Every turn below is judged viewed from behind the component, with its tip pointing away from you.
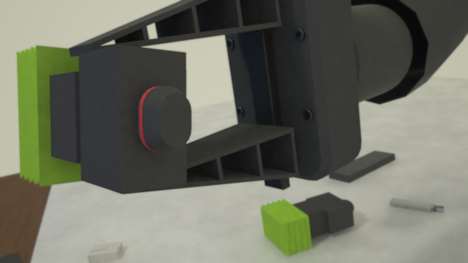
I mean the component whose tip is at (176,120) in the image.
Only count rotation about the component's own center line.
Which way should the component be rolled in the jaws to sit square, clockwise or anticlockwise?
clockwise
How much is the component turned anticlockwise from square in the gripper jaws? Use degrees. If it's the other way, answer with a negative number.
13
